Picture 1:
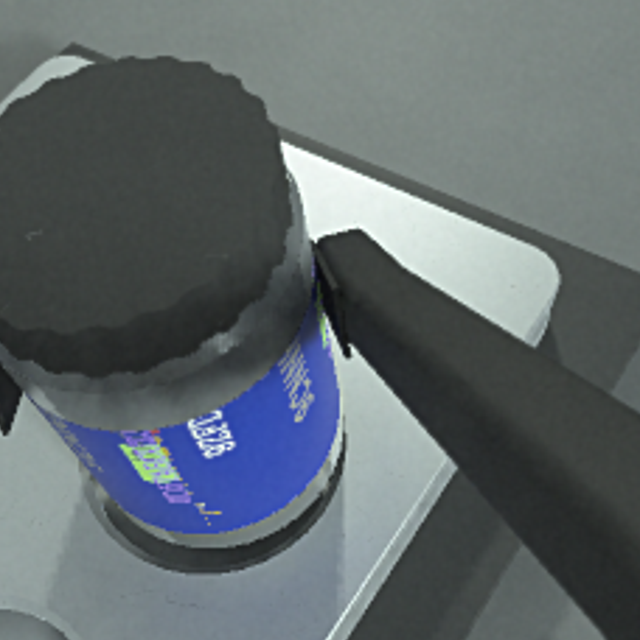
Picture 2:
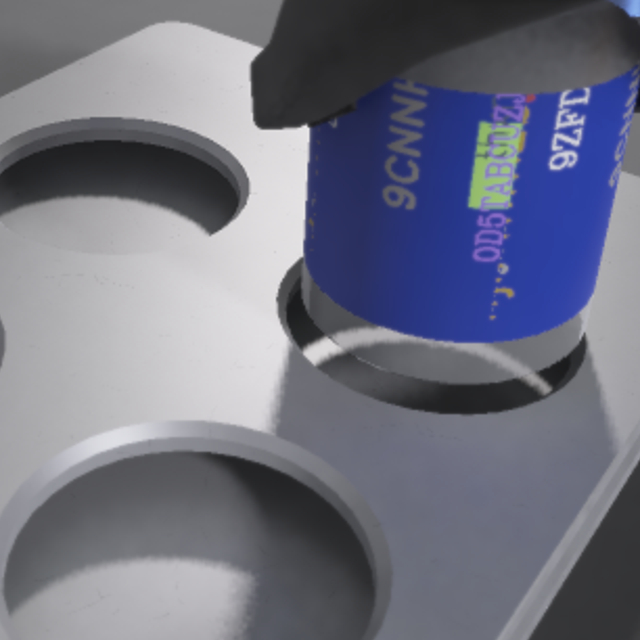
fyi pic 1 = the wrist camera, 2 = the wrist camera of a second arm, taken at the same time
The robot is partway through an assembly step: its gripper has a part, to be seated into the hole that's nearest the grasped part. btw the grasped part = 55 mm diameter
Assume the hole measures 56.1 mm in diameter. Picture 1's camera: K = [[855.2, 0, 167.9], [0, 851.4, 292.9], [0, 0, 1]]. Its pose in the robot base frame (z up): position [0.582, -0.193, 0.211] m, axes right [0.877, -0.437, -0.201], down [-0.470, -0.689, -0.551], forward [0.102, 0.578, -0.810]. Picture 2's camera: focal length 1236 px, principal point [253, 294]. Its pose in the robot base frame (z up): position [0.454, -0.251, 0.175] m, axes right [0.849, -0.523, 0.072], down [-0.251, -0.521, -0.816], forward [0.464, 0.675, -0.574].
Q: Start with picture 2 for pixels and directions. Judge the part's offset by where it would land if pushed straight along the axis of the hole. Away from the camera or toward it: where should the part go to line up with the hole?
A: Toward it

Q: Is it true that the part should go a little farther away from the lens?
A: No

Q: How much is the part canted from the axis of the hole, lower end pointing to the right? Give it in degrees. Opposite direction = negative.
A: 3

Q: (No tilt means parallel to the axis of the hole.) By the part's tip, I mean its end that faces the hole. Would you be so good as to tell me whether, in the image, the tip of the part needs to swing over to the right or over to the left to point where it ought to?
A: It needs to swing 3° over to the left.
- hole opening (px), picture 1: [208, 438]
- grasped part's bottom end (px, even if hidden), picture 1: [218, 428]
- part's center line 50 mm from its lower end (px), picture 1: [160, 306]
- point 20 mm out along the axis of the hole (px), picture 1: [192, 398]
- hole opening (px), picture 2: [430, 313]
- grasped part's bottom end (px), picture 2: [442, 302]
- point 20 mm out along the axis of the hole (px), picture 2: [447, 225]
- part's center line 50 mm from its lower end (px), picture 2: [474, 64]
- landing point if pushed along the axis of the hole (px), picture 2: [441, 308]
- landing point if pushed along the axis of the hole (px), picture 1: [219, 431]

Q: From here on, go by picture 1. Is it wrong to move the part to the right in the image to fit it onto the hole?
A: Yes

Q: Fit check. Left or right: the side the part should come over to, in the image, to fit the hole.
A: Left
